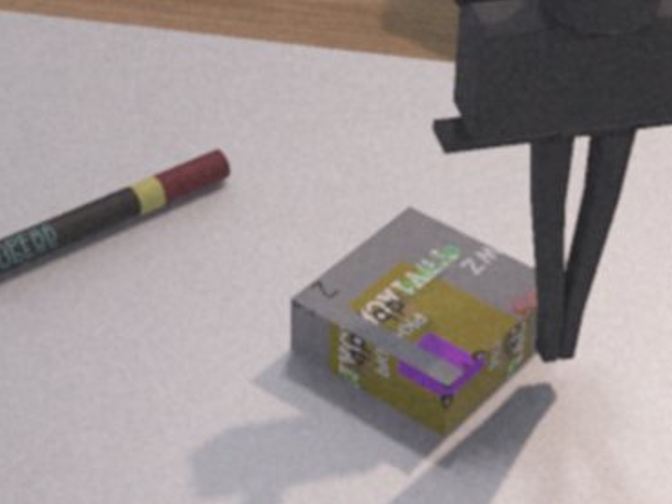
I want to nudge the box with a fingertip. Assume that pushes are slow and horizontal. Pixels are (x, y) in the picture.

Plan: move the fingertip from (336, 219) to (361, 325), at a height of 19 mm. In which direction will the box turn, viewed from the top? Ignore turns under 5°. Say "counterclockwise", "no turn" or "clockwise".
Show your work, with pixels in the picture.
In the picture, it goes mostly down.
The center of mass is at (426, 315). Projected to the push's height, it's at (426, 308).
The push's line passes left of the center of mass.
Pushing down, left of the center of mass, turns it counterclockwise.
Answer: counterclockwise
